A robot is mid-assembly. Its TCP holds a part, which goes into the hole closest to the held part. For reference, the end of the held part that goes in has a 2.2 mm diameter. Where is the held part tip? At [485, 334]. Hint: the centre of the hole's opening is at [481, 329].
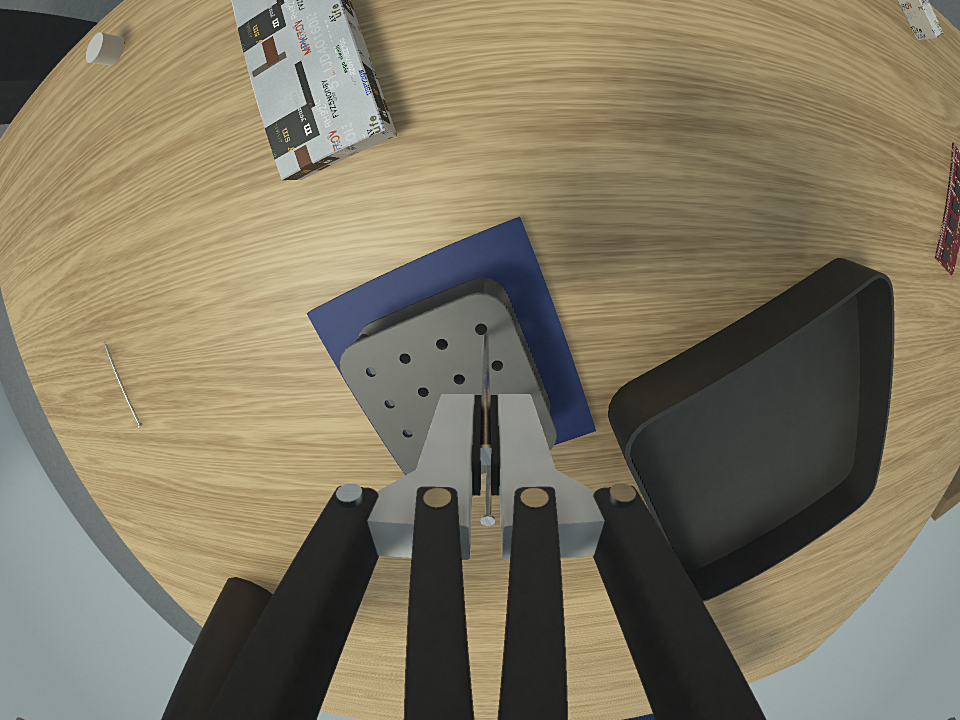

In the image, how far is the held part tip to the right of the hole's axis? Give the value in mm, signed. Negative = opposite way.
1.9
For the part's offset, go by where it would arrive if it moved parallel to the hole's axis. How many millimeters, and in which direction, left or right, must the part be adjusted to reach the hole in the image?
1.9 mm, left
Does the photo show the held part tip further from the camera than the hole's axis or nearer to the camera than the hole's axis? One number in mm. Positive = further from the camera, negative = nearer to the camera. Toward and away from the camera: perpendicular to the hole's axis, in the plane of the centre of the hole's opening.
1.7
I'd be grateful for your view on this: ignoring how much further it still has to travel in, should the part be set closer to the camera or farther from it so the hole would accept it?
closer
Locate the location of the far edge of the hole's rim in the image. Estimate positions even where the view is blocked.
[480, 335]
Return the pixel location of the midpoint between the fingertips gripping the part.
[485, 410]
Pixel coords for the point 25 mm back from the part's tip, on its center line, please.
[485, 363]
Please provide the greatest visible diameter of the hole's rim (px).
12 px
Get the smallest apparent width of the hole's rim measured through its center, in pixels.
11 px
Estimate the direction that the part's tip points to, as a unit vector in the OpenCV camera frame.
[0.00, -0.42, 0.91]
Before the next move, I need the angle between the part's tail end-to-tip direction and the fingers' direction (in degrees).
0 degrees
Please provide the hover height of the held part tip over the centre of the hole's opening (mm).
0.2 mm
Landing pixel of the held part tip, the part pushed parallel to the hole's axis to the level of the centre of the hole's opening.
[485, 334]
